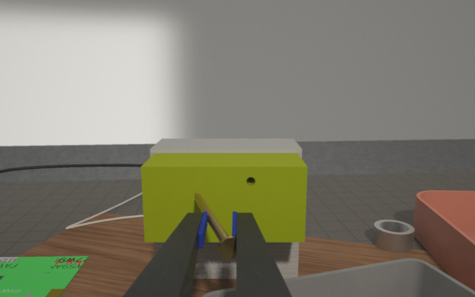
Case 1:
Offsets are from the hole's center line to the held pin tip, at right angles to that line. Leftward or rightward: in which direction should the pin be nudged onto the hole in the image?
Rightward

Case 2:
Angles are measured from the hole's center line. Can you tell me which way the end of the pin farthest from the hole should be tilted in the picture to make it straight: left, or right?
Left

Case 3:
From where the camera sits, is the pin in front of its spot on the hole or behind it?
behind

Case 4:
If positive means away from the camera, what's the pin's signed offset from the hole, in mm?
+7.4 mm

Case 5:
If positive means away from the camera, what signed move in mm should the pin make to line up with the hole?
-7.4 mm

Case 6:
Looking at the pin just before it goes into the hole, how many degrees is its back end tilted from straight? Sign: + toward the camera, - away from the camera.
-3°
